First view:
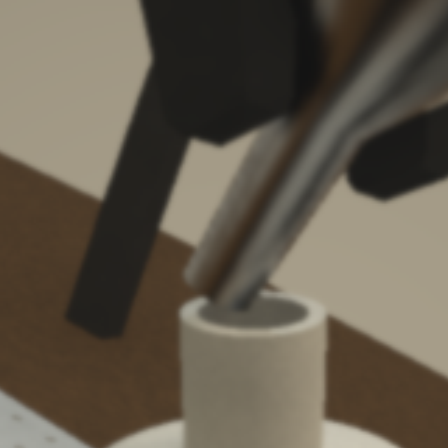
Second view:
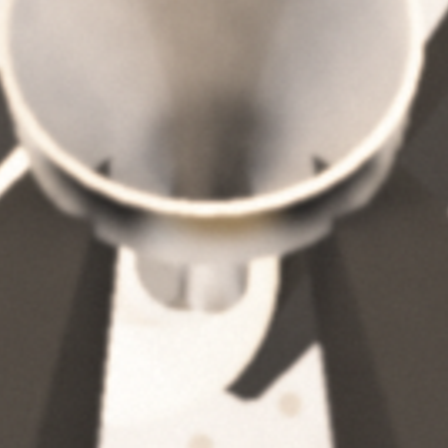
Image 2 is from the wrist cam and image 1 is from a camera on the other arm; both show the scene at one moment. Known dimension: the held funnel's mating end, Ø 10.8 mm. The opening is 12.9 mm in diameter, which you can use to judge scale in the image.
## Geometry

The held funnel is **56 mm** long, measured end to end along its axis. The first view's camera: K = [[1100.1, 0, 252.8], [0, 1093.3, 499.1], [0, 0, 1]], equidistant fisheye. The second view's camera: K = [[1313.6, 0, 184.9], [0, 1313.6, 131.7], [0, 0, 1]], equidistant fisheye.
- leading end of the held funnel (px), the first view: (217, 289)
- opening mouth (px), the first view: (253, 311)
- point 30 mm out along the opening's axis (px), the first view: (253, 49)
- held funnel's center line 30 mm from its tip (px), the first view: (353, 65)
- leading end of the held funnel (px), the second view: (213, 281)
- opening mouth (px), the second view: (183, 259)
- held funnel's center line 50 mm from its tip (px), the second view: (210, 57)
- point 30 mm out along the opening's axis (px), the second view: (280, 247)
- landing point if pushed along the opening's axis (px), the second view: (206, 282)
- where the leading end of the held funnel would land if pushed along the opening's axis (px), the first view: (217, 310)
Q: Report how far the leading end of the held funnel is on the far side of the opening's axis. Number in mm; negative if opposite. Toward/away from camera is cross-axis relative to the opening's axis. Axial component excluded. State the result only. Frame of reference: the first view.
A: 0.6
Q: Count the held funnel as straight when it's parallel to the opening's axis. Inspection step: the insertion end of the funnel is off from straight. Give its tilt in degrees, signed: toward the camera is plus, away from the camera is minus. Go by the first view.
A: -7°
